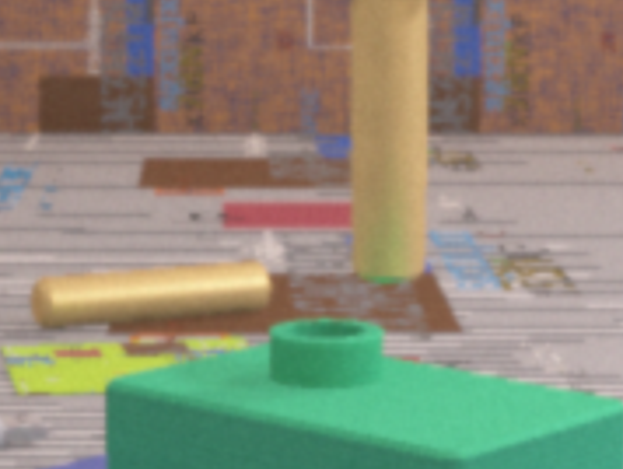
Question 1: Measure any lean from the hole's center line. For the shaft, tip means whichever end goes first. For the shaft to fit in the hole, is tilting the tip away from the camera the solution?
No

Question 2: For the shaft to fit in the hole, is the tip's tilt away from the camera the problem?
Yes

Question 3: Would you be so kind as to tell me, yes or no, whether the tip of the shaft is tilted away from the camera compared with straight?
Yes

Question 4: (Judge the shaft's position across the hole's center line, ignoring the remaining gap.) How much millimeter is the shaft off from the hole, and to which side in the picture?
14 mm to the right

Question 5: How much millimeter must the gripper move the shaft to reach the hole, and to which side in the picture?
14 mm to the left

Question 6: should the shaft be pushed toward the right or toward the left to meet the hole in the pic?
toward the left
